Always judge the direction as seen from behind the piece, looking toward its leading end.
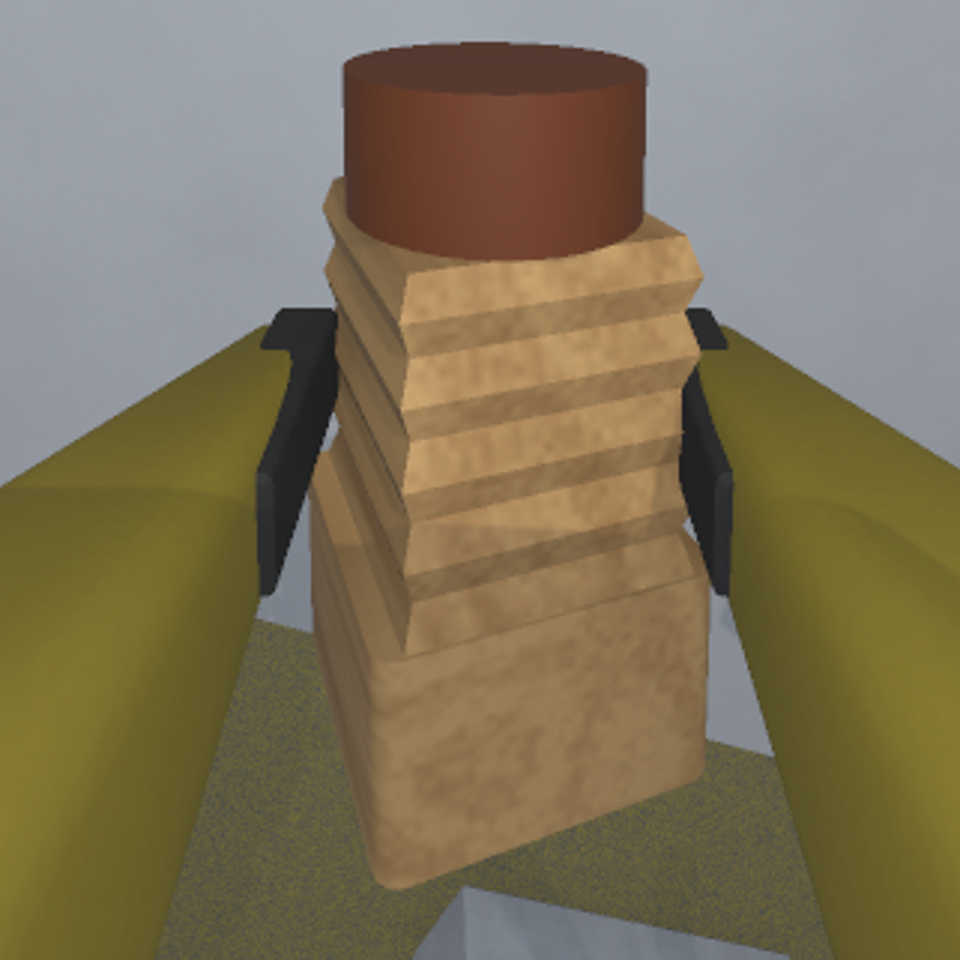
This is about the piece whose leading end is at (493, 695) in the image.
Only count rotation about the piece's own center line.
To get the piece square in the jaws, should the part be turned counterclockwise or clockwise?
clockwise
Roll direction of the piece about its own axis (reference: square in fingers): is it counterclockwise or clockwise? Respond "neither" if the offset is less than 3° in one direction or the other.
counterclockwise
